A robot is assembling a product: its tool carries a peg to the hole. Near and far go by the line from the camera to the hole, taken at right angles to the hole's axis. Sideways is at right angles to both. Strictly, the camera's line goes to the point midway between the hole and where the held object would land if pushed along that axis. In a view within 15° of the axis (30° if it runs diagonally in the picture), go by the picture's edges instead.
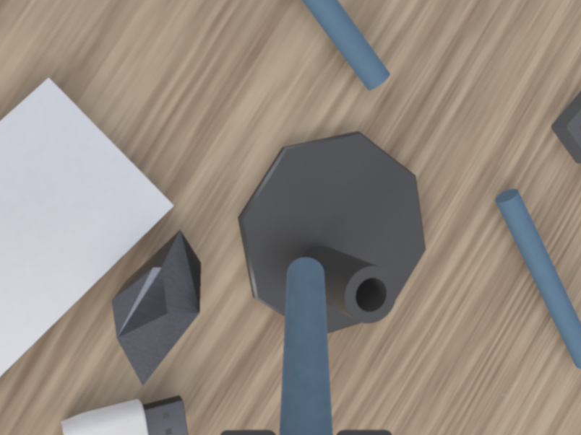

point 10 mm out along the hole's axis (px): (389, 303)
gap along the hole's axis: 19.6 mm
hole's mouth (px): (371, 294)
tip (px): (305, 274)
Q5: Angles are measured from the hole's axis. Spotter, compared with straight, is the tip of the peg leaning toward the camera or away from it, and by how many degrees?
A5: Away from the camera, 13°
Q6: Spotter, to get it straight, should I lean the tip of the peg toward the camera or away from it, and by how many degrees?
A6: Toward the camera, 13°
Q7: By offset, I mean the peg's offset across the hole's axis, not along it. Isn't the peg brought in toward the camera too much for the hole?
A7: Yes
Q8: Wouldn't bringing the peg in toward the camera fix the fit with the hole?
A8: No
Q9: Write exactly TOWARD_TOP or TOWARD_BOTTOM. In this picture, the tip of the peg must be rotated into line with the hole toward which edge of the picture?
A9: TOWARD_BOTTOM
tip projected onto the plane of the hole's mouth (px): (276, 259)
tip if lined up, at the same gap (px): (408, 312)
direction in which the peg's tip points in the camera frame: [0.00, -0.39, 0.92]
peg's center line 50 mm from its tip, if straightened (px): (420, 331)
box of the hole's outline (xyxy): [355, 277, 386, 312]
